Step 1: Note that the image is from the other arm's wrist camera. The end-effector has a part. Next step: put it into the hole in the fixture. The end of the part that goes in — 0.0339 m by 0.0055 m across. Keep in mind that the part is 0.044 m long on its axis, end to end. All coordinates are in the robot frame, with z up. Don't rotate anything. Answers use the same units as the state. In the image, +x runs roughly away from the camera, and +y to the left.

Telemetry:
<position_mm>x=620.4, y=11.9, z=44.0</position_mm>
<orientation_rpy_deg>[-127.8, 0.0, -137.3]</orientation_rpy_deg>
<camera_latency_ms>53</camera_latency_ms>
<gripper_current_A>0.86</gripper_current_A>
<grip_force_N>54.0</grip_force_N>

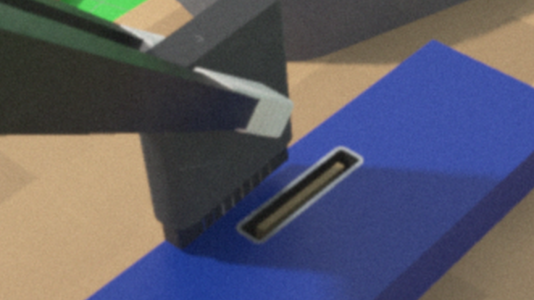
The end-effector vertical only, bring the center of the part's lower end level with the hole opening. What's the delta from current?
x=0.0, y=0.0, z=-2.7

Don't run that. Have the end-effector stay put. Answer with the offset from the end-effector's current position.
x=0.0, y=0.0, z=0.0
